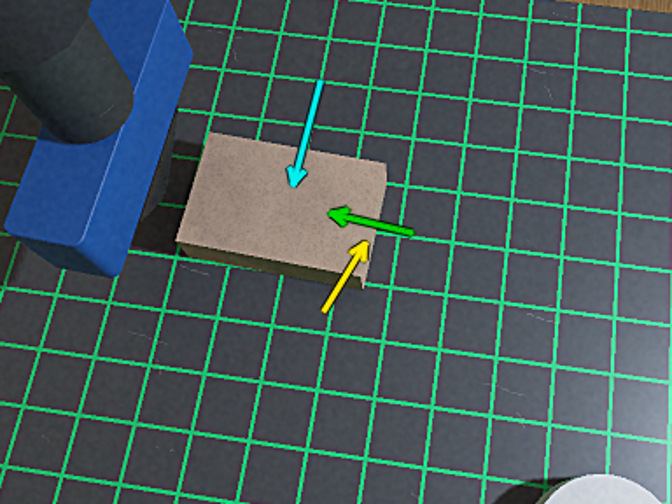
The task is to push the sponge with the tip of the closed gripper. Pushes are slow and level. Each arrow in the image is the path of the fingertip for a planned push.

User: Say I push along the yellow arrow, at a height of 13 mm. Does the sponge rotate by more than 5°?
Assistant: Yes.

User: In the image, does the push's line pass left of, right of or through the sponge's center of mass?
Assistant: Right of it

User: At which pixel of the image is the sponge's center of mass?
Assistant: [285, 210]

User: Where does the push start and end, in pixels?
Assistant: From [324, 310] to [365, 243]
